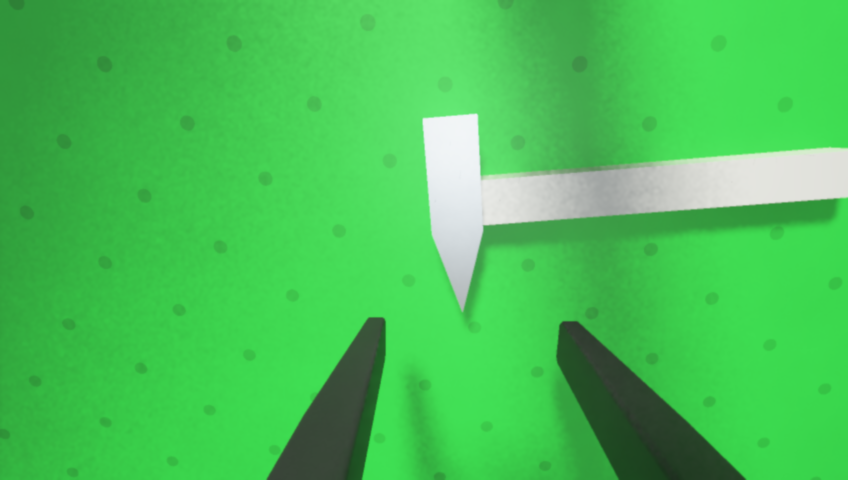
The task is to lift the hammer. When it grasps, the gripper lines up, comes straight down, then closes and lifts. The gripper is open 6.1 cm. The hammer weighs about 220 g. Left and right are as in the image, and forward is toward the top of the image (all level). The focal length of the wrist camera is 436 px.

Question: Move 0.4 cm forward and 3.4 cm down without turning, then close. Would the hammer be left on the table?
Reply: No
